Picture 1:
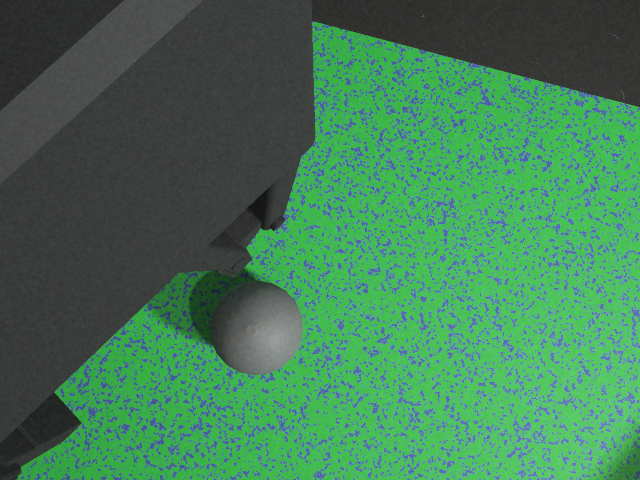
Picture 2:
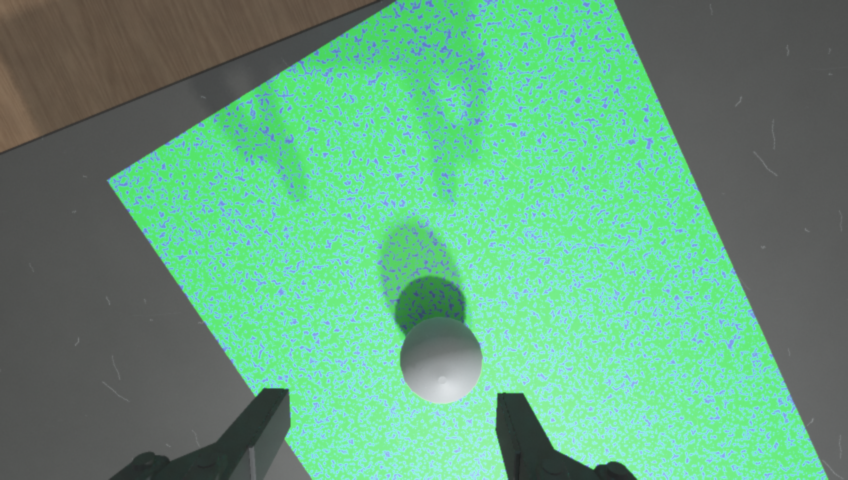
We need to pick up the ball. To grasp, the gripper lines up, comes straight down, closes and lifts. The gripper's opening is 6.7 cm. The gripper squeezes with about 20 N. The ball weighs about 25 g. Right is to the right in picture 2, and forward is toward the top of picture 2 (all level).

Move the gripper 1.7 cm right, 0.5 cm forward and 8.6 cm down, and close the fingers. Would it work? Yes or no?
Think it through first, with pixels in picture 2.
Open fingertips: (374, 305) and (501, 307)
Their height above the table: 1.4 cm
Way in: clear.
The fingers overlap it by 1.8 cm from their tips.
They only catch its edge, so the first finger pushes it aside.
Answer: No

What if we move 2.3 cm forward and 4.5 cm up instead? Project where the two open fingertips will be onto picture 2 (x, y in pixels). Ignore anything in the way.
(215, 428) and (533, 435)

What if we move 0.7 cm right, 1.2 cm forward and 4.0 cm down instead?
(337, 324) and (498, 327)
